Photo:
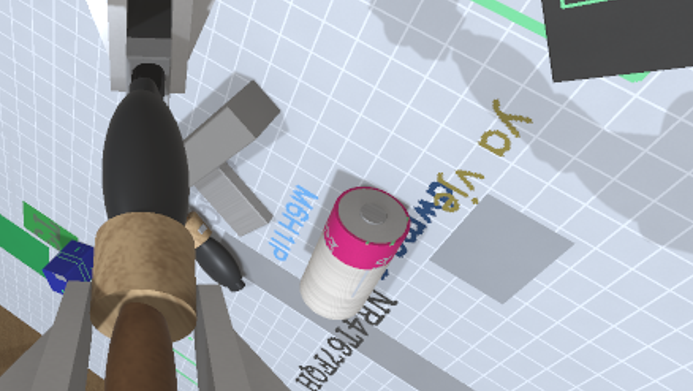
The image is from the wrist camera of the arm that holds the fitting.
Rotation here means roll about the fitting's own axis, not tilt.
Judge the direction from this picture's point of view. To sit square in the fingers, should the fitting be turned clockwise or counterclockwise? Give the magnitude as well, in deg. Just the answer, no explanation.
Clockwise, 21.5 deg
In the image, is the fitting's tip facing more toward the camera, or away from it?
Away
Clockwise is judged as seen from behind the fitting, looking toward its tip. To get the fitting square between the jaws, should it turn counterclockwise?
No
